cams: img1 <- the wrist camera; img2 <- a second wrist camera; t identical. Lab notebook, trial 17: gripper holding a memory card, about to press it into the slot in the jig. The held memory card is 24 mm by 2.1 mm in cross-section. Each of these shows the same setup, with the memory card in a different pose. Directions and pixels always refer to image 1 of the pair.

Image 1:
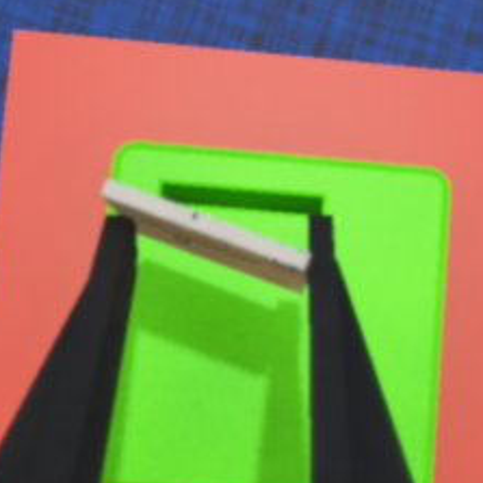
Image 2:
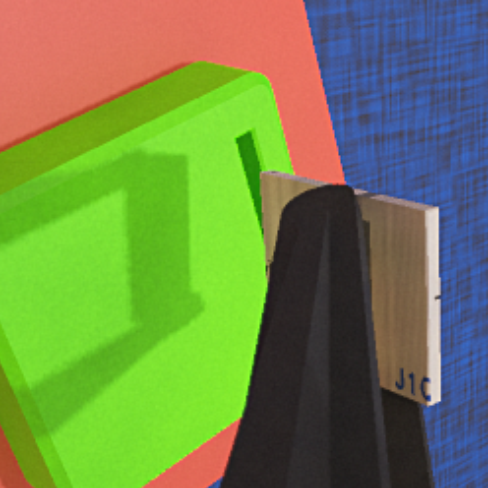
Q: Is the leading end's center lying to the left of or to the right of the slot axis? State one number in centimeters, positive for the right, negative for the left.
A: -0.28

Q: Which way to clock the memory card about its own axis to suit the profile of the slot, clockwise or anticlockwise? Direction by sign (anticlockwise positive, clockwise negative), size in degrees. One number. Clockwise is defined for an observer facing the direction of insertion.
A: 16.1

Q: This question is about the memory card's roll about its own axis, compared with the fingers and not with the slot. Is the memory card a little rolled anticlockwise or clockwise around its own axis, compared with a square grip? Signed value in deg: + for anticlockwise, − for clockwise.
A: -20.5

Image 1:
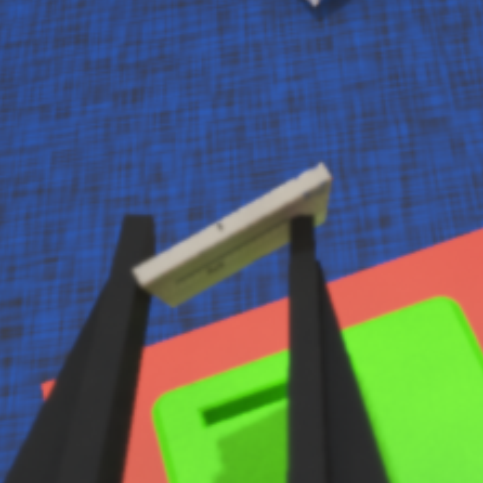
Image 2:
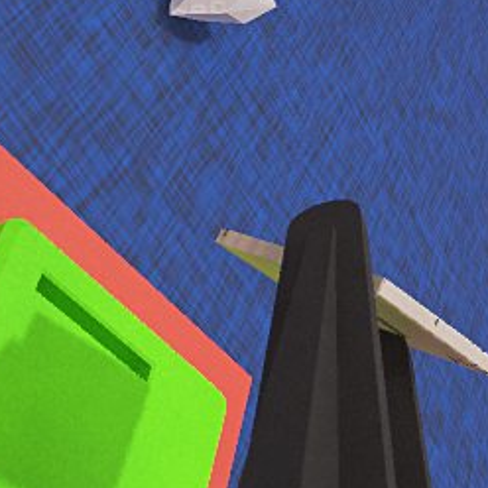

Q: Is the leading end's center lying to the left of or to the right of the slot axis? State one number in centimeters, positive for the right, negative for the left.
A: 0.22

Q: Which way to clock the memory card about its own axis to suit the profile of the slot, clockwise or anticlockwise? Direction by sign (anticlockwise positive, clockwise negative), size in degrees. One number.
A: -10.4

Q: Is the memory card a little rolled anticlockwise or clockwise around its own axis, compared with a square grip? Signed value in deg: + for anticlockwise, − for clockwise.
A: 29.9
